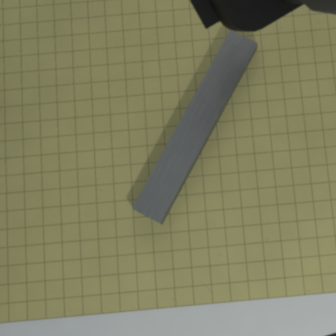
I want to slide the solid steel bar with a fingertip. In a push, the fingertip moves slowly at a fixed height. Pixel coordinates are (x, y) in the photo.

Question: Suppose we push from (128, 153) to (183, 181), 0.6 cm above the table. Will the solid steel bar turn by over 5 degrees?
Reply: Yes

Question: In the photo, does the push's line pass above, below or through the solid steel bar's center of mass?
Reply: Below it

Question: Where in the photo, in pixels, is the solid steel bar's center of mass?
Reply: (196, 125)

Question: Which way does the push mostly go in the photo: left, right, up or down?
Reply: right
